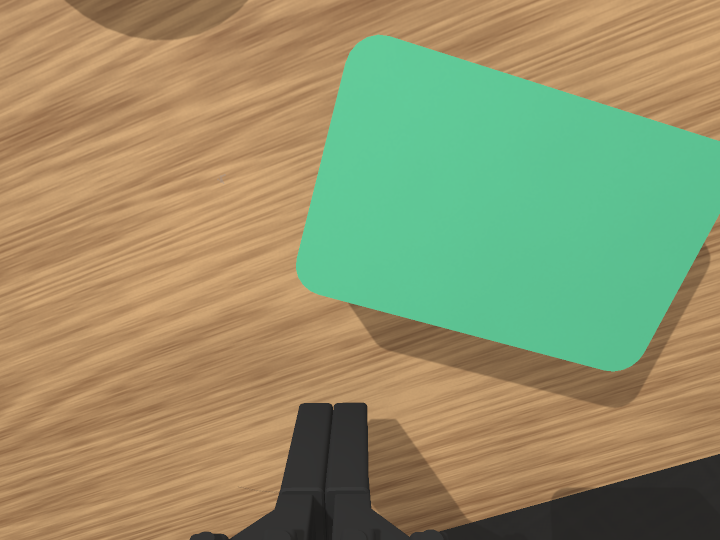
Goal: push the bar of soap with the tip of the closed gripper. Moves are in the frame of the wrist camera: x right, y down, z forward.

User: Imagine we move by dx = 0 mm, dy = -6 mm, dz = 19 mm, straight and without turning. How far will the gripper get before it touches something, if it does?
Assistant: About 16 mm
